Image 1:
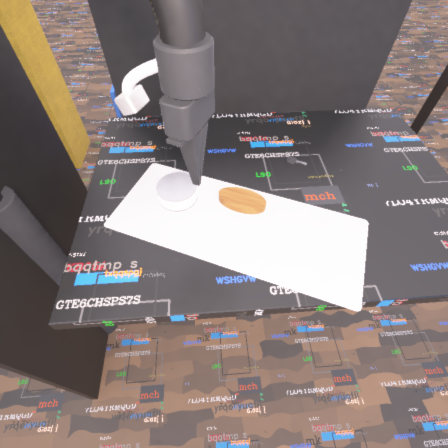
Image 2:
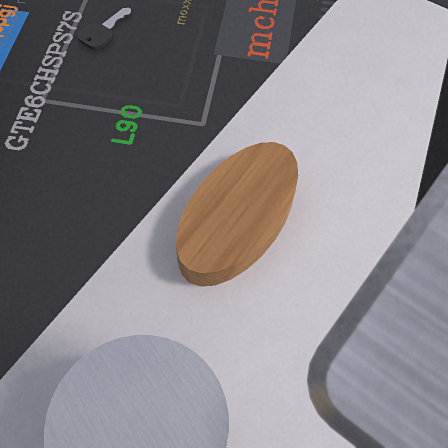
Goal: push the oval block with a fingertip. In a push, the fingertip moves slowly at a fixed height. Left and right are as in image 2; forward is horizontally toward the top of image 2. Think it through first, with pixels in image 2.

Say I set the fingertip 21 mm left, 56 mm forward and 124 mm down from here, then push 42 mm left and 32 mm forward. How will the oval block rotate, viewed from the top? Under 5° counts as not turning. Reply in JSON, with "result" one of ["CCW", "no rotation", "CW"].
Center of mass: [238, 211]
Path: [295, 279] to [222, 230]
Looking along the push, its line passes 16 mm left of the center of mass.
Pushing on the left turns it clockwise.
Answer: {"result": "CW"}
